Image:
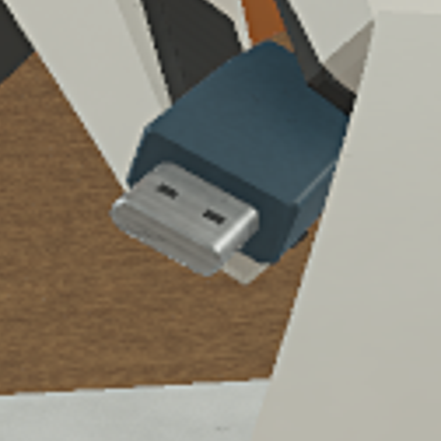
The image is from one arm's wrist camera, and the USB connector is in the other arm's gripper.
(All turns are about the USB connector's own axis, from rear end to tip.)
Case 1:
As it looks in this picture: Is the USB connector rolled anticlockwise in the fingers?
Yes
